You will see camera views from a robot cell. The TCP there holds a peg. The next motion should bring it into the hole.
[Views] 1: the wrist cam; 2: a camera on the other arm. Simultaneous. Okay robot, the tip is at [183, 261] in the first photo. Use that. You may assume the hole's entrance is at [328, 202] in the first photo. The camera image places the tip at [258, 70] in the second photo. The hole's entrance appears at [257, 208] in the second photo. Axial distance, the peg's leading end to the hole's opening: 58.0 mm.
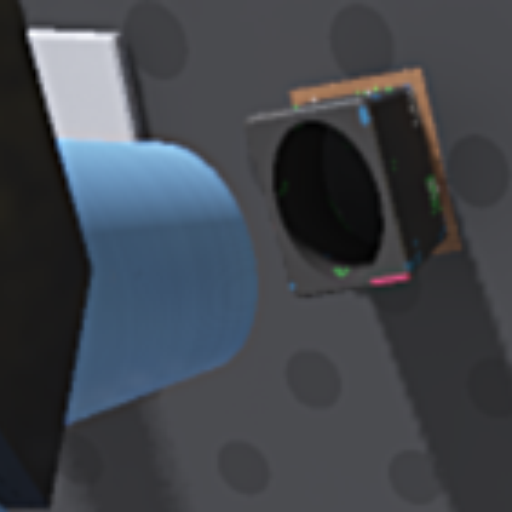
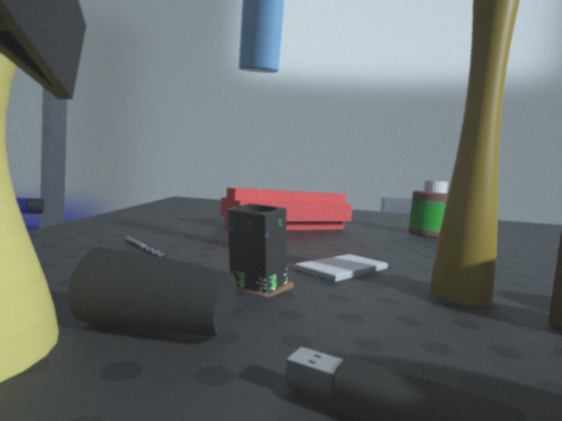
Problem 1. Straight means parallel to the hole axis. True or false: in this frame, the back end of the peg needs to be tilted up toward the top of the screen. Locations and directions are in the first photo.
False
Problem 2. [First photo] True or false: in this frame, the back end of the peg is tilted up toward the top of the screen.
True
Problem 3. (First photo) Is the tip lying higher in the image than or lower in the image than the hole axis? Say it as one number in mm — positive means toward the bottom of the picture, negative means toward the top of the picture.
-1.9
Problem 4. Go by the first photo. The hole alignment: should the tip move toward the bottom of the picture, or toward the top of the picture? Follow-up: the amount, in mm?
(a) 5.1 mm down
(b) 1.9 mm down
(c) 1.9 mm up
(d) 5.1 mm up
b
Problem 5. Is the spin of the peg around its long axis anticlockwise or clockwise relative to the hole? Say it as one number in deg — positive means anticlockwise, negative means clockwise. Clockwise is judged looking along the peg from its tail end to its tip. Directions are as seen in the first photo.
-8
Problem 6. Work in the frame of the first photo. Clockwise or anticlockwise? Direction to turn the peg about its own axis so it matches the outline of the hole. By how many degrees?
8° anticlockwise
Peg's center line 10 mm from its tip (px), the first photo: [140, 267]
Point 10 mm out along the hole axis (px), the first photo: [311, 213]
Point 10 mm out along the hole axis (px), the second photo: [256, 186]
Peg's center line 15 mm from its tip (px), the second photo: [261, 31]
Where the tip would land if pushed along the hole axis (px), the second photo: [260, 208]
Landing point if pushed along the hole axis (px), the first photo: [324, 186]
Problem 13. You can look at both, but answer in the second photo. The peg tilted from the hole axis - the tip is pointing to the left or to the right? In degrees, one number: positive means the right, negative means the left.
-5
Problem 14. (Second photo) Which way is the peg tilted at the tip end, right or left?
Left
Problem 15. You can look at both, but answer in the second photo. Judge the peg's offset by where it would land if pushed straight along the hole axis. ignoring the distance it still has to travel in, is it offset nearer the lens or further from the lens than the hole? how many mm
nearer the lens, 1.2 mm
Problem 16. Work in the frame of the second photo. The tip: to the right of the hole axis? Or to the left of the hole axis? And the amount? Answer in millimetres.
1.5 mm right
